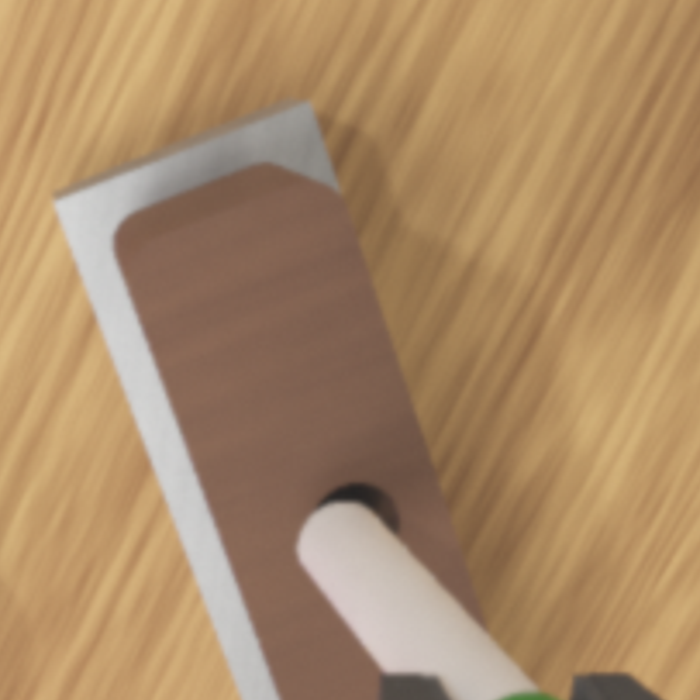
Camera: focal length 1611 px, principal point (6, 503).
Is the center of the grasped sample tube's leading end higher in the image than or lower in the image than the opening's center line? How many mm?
0 mm
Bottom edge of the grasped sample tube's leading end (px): (334, 574)
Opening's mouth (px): (355, 525)

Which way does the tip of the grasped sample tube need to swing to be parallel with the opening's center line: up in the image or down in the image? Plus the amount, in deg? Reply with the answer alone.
Down, 6°

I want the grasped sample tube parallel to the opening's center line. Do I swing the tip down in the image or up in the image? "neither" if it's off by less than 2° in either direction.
Down
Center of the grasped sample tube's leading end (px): (337, 539)
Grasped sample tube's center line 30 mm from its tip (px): (440, 660)
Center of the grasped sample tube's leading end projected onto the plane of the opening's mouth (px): (327, 524)

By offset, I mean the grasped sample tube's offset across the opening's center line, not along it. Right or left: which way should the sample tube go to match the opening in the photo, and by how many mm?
Right, 3 mm

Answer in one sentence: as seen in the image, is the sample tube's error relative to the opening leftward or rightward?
Its error is leftward.

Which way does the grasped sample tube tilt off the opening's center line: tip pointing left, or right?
Left

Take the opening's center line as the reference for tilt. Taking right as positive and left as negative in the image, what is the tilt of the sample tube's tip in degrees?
-8°
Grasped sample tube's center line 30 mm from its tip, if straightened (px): (398, 631)
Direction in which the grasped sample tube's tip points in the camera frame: [-0.13, -0.36, 0.92]
